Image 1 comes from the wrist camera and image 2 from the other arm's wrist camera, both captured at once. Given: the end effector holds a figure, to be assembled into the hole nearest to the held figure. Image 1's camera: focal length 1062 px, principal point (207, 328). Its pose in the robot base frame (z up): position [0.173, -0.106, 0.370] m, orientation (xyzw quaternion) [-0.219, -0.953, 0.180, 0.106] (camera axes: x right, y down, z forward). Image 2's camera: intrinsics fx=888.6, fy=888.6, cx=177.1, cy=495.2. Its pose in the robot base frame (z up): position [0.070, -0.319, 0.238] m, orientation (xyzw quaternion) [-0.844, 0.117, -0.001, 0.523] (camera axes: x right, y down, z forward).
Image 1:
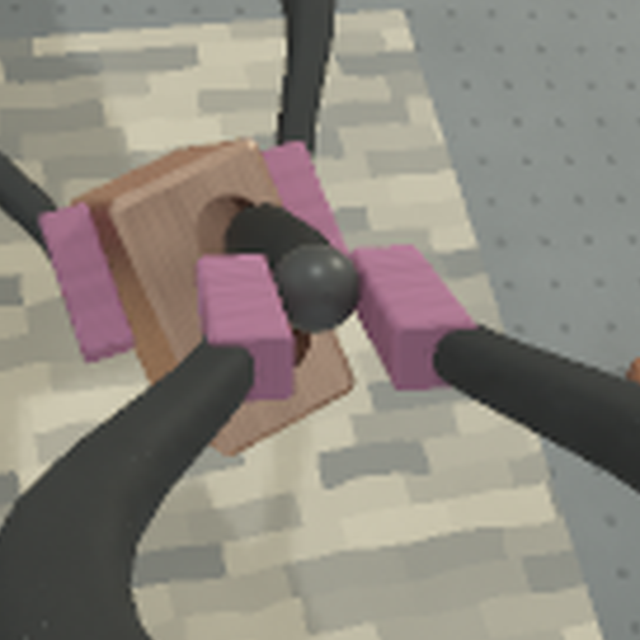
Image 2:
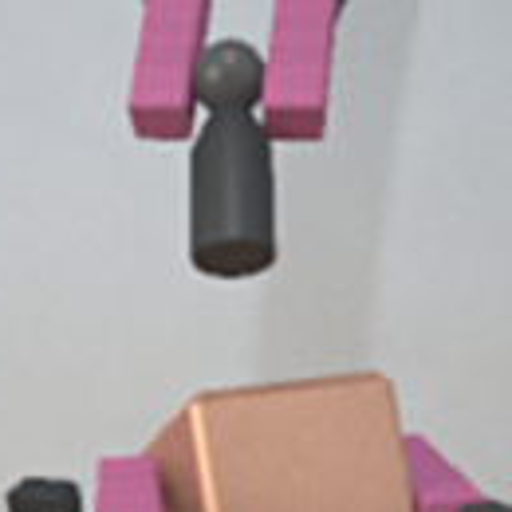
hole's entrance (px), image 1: (231, 232)
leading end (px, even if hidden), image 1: (262, 243)
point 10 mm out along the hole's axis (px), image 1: (247, 234)
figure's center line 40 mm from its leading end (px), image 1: (325, 297)
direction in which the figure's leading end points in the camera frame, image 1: [-0.18, -0.27, 0.95]
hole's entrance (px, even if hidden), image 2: (243, 401)
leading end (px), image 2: (233, 261)
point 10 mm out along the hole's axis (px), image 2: (233, 343)
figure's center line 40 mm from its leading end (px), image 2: (229, 52)
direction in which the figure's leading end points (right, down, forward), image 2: [0.01, 0.98, -0.19]
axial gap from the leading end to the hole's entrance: 24.1 mm
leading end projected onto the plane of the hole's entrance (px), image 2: (256, 400)
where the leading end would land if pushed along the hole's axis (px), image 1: (221, 238)

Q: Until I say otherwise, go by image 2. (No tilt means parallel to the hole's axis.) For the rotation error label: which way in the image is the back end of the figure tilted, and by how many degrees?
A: Right, 7.9°

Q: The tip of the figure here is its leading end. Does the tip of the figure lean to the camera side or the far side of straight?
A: It leans to the camera side, by 7.6°.

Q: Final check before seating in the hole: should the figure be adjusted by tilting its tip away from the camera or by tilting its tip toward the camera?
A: It should be adjusted by tilting its tip 7.6° away from the camera.

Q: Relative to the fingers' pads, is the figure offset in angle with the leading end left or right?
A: right

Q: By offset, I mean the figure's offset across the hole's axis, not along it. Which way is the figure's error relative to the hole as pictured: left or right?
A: Right

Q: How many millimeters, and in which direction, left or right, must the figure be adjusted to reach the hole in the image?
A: 2.2 mm, left
